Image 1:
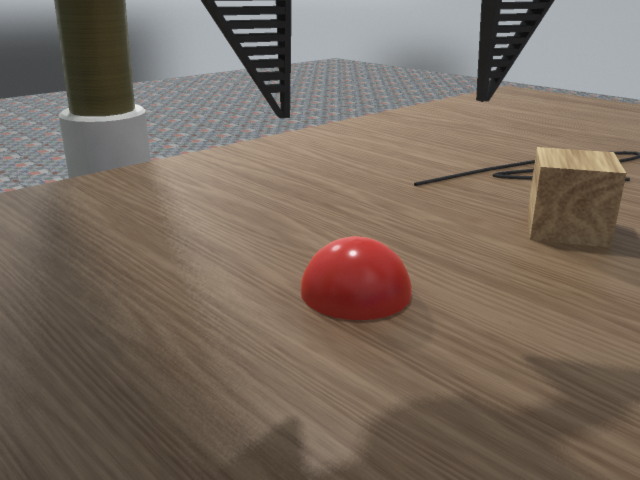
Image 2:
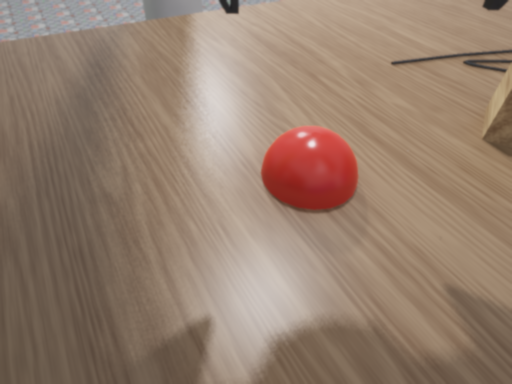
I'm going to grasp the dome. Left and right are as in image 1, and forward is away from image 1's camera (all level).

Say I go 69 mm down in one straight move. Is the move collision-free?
Yes.
